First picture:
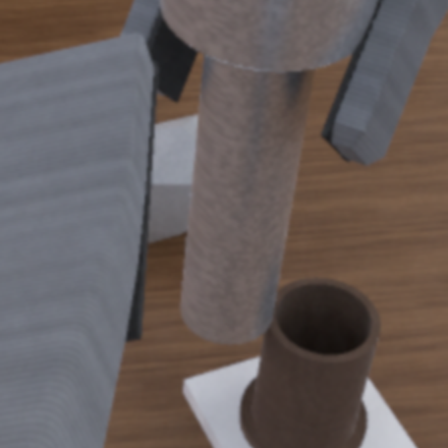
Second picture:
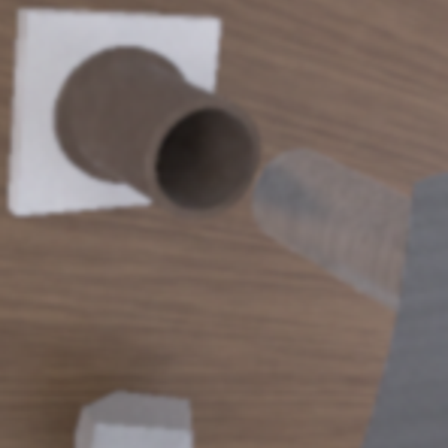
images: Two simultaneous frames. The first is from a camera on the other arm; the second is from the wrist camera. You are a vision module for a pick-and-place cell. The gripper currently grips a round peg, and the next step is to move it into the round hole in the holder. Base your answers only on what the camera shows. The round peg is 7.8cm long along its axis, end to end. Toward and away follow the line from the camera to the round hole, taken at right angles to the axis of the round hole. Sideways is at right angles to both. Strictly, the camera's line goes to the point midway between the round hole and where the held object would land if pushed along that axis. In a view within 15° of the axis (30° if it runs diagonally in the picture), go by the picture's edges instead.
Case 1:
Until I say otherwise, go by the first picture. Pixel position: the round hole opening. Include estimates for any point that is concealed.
x=323, y=318

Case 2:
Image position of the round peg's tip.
x=225, y=316

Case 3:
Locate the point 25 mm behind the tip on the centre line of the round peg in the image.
x=242, y=194

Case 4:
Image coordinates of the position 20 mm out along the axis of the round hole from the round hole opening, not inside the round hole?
x=344, y=224

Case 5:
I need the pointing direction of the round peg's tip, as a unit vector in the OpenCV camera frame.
[-0.07, 0.70, 0.71]

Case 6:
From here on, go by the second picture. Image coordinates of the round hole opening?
x=205, y=159

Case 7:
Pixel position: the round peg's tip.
x=288, y=191

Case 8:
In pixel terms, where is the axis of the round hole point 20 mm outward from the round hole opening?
x=285, y=203

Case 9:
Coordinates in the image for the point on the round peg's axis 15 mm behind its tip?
x=347, y=223

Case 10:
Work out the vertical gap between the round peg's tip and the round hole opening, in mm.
0

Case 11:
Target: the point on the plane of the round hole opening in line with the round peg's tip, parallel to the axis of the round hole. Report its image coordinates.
x=287, y=191

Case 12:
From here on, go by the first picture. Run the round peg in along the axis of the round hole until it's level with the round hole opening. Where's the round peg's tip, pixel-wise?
x=225, y=316

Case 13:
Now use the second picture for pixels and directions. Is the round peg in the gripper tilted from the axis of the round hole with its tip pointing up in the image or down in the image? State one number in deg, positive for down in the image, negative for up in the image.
0

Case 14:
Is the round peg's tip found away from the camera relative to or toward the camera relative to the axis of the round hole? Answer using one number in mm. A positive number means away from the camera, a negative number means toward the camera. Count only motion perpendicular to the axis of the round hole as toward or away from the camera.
15

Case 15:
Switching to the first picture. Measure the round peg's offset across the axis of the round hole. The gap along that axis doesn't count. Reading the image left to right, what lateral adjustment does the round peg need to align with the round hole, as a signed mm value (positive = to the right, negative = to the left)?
+15 mm

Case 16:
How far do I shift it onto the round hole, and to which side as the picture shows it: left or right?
15 mm to the right

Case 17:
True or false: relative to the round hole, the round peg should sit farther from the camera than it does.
True
